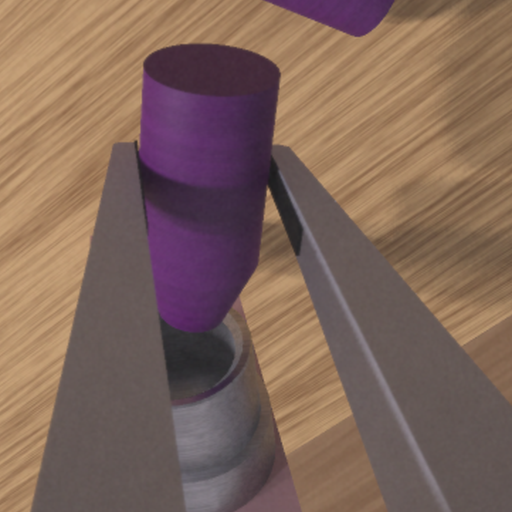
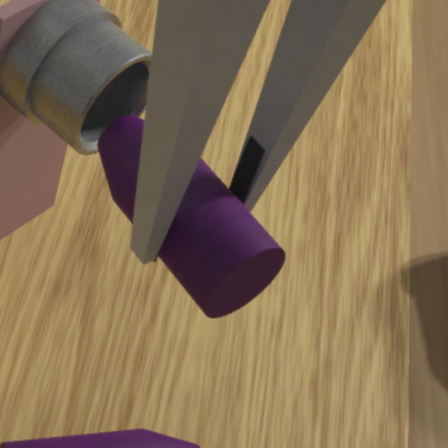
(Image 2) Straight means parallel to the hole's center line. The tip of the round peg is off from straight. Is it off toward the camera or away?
away

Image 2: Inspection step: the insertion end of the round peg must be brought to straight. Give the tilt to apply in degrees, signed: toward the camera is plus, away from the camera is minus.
7°

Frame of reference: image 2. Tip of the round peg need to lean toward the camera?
Yes

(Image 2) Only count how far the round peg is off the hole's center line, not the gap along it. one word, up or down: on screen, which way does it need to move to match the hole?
up

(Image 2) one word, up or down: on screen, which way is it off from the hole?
down

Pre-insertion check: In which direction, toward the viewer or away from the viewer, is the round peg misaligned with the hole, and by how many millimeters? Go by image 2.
Toward the viewer, 1.7 mm

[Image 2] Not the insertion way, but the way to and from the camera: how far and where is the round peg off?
1.7 mm too close to the camera

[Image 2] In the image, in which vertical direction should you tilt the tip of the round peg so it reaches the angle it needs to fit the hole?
Down

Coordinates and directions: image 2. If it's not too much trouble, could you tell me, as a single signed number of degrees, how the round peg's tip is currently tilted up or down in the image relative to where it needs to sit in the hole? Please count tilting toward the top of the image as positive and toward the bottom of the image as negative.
+9°
